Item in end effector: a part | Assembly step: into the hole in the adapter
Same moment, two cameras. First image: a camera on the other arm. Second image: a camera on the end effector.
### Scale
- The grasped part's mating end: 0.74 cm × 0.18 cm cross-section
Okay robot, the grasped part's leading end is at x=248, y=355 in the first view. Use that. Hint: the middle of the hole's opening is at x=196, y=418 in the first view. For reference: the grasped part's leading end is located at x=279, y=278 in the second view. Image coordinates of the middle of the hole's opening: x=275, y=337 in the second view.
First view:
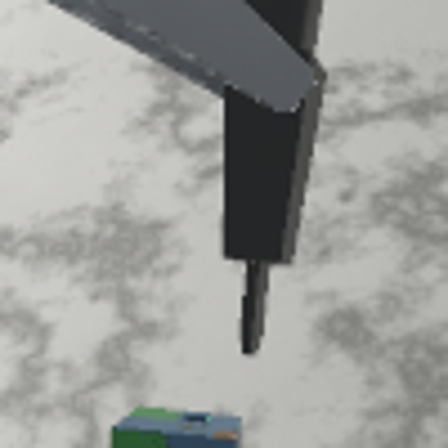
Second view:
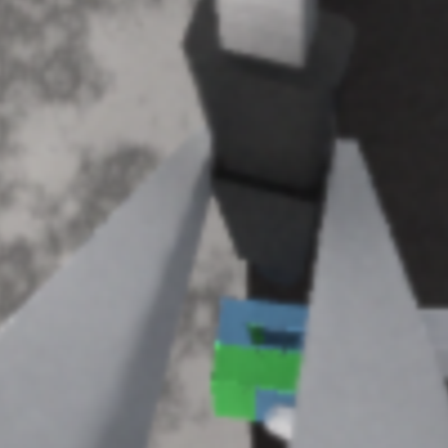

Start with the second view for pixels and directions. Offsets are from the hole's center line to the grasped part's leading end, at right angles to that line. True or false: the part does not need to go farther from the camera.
True
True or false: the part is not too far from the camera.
False
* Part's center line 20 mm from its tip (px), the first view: x=264, y=195
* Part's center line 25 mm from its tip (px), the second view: x=275, y=199
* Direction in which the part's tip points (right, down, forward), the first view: [-0.10, 0.99, 0.13]
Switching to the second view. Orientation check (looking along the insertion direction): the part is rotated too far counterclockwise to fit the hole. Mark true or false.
False
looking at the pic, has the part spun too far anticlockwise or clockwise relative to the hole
clockwise
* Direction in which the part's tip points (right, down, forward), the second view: [0.00, 0.50, 0.86]
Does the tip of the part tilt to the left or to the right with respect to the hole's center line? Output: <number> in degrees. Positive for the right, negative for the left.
+1
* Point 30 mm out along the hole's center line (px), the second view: x=275, y=251
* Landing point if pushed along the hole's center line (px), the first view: x=242, y=422
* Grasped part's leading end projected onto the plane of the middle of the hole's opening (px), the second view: x=279, y=301
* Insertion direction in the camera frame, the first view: [-0.10, 0.98, 0.15]
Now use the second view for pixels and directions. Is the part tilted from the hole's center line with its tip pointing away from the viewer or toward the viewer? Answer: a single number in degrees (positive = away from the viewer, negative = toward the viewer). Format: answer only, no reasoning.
0
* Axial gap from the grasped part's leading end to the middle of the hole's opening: 8.4 mm
